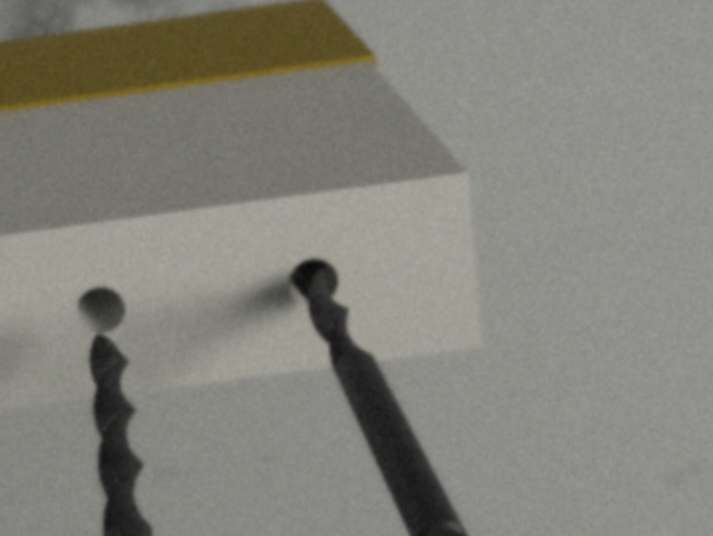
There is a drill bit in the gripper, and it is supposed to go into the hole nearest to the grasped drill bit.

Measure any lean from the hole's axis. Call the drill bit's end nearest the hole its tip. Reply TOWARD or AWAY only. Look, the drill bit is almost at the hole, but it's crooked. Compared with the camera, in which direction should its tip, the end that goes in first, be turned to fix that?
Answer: TOWARD
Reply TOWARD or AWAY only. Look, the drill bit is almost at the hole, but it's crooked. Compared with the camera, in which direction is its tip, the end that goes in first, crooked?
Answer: AWAY
